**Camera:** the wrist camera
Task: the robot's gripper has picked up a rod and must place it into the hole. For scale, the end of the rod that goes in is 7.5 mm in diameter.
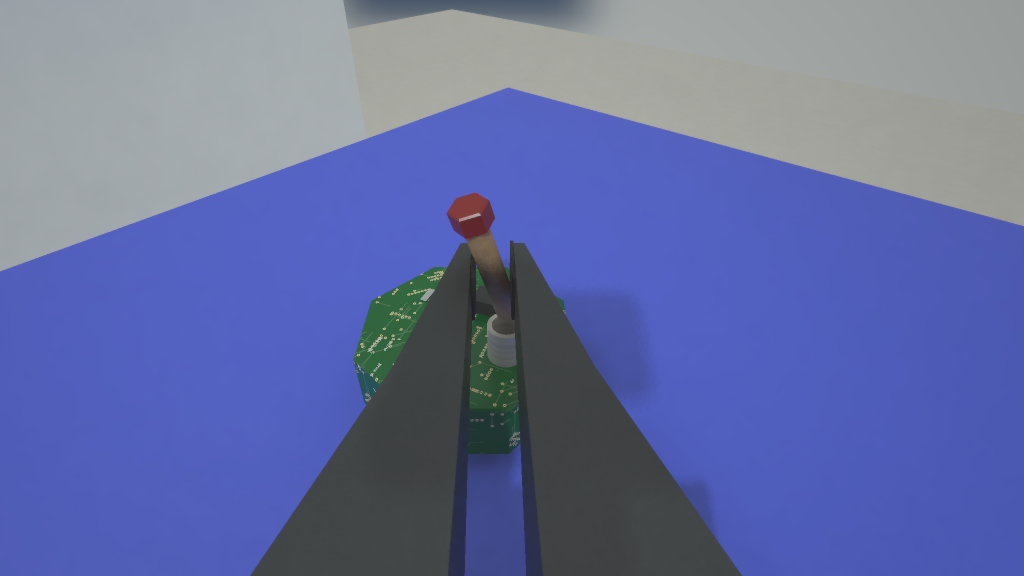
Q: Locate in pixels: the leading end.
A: [508, 313]
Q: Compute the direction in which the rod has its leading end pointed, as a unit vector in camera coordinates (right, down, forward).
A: [0.23, 0.66, 0.72]
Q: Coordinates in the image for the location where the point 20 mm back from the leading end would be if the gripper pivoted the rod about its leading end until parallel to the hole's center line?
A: [509, 264]
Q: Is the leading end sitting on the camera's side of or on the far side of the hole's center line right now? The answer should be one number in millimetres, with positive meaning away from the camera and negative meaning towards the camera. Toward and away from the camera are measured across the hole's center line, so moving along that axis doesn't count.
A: 0.0
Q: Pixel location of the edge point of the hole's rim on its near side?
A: [506, 334]
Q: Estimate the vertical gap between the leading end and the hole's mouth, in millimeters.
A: 4.8 mm
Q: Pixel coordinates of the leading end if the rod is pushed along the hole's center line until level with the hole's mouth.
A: [508, 324]
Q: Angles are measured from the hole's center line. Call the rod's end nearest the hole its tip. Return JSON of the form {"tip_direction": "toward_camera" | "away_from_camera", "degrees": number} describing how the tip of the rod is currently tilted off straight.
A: {"tip_direction": "away_from_camera", "degrees": 8.9}
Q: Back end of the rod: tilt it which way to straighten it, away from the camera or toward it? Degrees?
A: Away from the camera, 8.9°
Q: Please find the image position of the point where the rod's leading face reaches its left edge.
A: [497, 315]
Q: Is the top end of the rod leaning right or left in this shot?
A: Left.
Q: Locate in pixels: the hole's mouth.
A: [506, 324]
